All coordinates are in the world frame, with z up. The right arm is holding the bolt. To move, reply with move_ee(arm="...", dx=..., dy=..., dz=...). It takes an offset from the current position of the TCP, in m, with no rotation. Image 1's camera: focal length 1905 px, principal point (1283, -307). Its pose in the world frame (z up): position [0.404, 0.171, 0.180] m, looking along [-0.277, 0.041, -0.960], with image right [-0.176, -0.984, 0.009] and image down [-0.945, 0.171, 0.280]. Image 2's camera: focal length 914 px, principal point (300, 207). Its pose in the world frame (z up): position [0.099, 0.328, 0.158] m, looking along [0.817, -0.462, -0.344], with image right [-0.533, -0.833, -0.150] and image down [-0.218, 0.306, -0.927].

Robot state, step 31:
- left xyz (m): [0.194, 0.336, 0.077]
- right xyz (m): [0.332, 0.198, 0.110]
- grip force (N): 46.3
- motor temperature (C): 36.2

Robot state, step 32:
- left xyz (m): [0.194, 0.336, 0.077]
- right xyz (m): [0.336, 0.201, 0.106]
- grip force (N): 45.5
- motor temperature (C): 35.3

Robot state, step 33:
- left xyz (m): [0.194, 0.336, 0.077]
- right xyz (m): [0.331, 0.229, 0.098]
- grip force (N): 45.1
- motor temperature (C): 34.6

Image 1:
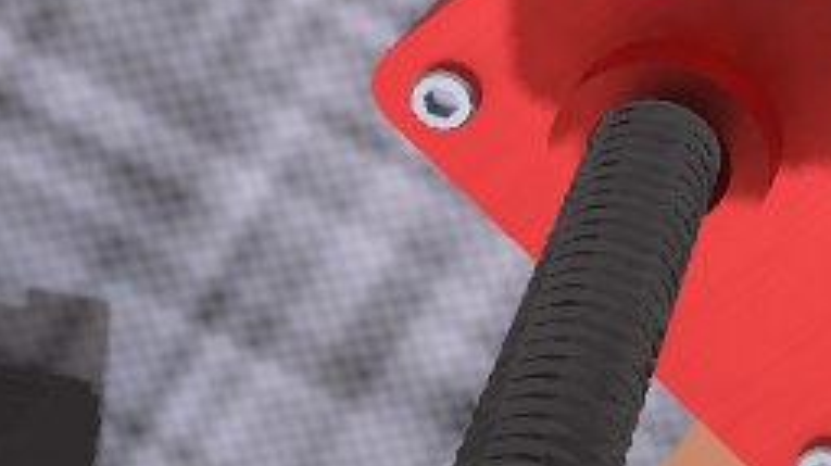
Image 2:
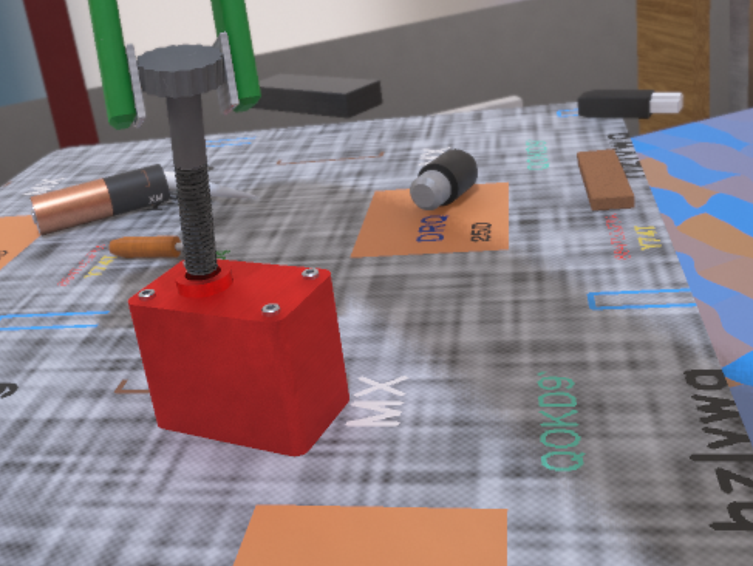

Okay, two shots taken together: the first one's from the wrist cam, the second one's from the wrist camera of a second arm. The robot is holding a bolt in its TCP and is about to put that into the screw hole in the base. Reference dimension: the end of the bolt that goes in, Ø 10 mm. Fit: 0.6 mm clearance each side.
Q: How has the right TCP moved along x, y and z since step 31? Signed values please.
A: [-0.001, 0.031, -0.012]

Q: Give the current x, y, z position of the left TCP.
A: [0.194, 0.336, 0.077]

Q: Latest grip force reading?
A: 45.1 N

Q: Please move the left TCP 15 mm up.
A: move_ee(arm="left", dx=0.000, dy=0.000, dz=0.015)

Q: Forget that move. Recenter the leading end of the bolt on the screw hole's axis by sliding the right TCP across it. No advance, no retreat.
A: move_ee(arm="right", dx=-0.002, dy=0.001, dz=0.000)
